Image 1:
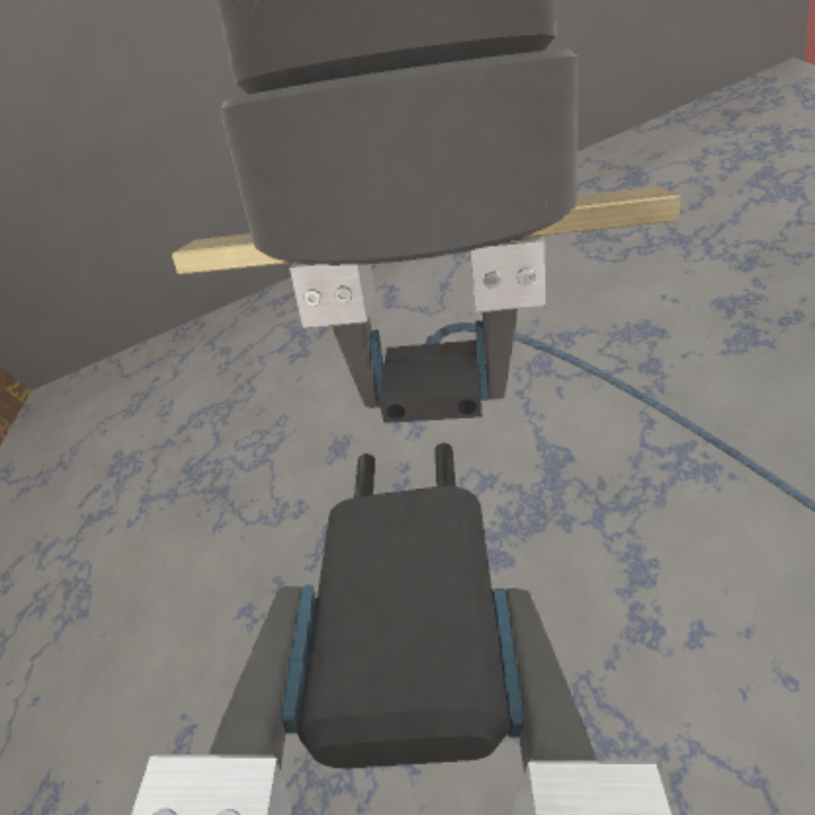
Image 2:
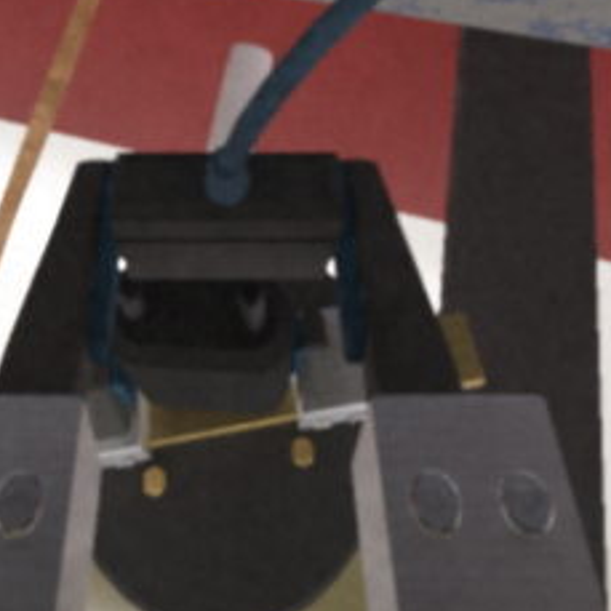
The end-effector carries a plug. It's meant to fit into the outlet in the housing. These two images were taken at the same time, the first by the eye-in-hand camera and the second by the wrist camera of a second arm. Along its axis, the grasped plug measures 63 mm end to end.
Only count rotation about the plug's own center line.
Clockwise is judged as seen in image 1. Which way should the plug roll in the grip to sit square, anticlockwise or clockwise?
Clockwise
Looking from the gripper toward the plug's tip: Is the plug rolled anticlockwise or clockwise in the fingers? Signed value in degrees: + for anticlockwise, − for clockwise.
+12
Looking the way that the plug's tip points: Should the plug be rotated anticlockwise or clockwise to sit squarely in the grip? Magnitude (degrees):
12 degrees clockwise
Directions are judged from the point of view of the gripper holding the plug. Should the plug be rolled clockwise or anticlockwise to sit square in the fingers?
Clockwise
